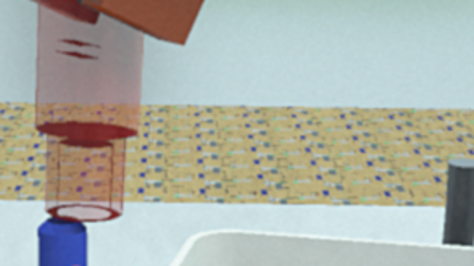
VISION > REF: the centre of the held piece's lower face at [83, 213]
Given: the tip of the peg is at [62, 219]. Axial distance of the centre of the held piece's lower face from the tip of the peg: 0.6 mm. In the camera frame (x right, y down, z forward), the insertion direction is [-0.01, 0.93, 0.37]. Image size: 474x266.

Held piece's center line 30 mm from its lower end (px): [90, 34]
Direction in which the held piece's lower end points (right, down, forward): [-0.06, 0.94, 0.33]
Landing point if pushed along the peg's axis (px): [83, 216]

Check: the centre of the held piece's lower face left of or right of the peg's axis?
Right

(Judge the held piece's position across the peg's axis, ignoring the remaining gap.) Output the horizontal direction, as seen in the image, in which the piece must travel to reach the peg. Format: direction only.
left

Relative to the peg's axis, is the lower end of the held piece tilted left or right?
Left

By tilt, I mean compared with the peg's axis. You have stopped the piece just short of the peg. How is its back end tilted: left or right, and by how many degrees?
Right, 3°
